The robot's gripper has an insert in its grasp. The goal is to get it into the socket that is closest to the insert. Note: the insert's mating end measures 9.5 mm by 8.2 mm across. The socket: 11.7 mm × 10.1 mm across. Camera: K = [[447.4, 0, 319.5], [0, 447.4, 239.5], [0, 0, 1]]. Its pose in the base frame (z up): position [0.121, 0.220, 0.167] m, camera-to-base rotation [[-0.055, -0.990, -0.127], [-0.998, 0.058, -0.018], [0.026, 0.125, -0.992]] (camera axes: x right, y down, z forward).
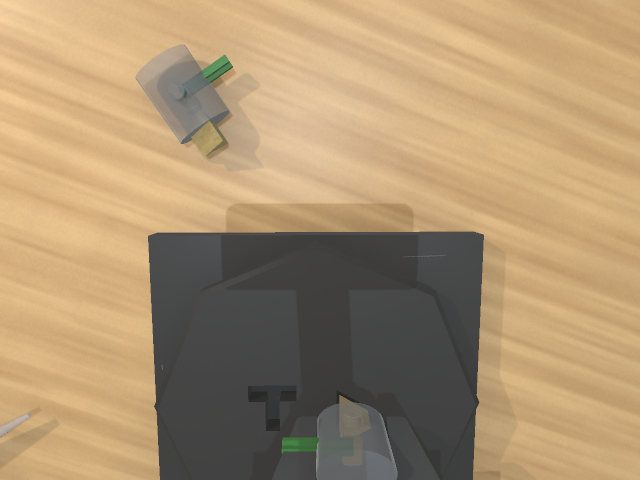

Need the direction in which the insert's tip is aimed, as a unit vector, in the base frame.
[-0.03, -0.03, -1.00]
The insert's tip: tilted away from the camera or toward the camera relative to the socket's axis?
away
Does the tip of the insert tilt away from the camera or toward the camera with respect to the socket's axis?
away
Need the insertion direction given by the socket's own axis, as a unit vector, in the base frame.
[0.00, 0.00, -1.00]
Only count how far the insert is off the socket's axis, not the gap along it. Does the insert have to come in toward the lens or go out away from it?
out
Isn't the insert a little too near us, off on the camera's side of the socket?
Yes
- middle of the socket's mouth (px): [347, 407]
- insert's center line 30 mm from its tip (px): [356, 473]
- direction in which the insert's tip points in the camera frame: [0.00, -0.10, 1.00]
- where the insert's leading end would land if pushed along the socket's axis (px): [346, 395]
